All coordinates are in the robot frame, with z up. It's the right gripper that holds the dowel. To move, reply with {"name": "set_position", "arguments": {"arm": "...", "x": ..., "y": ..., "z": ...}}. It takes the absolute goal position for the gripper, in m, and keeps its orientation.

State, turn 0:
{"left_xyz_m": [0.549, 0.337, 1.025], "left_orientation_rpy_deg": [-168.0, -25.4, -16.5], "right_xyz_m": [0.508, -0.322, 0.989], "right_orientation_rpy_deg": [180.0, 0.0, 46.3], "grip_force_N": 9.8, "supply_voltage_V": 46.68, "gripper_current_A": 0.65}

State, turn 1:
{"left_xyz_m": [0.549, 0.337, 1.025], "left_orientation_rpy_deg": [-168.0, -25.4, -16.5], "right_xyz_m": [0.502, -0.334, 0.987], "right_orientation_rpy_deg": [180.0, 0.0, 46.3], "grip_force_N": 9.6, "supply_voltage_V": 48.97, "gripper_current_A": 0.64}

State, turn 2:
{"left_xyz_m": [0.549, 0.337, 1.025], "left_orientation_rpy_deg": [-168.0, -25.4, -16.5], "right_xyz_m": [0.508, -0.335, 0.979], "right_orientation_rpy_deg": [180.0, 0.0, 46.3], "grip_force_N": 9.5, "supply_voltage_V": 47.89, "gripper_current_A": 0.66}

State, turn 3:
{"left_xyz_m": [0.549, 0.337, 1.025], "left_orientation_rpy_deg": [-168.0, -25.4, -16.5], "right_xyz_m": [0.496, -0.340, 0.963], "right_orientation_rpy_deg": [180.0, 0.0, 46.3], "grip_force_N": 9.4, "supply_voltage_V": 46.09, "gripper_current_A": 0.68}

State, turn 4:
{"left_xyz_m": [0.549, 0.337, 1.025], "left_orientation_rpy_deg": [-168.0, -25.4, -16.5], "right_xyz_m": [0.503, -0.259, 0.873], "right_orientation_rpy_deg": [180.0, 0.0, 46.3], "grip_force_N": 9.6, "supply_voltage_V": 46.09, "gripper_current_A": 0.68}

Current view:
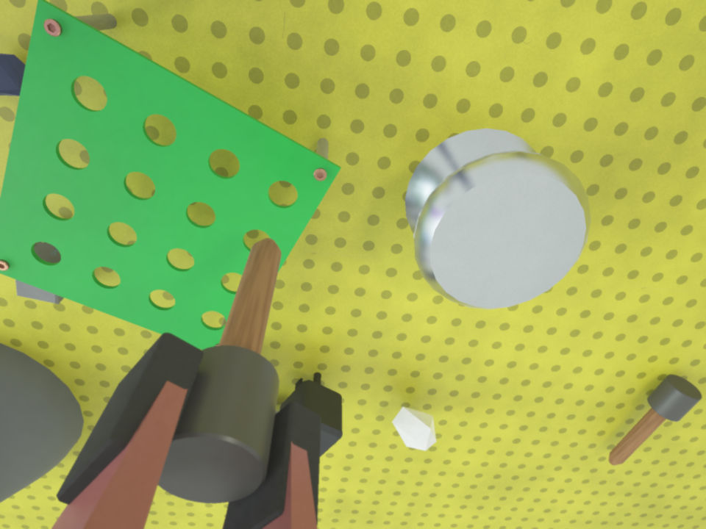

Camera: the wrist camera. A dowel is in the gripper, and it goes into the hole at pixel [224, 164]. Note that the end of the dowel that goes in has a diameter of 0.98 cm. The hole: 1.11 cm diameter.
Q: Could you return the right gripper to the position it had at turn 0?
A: {"name": "set_position", "arguments": {"arm": "right", "x": 0.508, "y": -0.322, "z": 0.989}}
